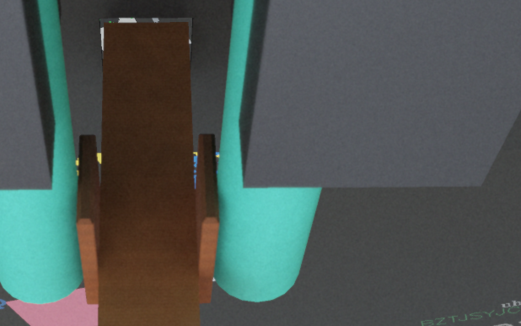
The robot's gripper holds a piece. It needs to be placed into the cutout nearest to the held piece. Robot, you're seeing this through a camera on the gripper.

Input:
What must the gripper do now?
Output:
It's lined up and straight, so slide it straight in.

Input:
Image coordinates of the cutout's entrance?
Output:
(146, 50)

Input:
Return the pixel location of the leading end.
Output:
(146, 51)

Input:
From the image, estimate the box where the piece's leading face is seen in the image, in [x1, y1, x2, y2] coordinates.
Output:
[103, 22, 188, 78]

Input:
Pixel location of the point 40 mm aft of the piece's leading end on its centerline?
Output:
(148, 313)

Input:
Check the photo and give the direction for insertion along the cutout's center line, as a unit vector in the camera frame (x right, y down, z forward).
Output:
[-0.01, -0.86, 0.51]

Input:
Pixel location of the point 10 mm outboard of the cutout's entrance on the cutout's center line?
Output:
(147, 108)

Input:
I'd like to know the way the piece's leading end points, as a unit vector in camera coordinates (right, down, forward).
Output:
[-0.01, -0.86, 0.51]

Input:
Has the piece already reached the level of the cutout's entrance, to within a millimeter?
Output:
Yes

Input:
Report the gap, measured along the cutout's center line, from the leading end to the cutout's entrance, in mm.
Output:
0 mm

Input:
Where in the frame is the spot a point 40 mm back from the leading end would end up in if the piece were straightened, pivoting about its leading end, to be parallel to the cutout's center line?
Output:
(148, 313)

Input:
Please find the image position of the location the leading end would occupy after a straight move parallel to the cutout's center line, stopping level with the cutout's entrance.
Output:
(146, 50)
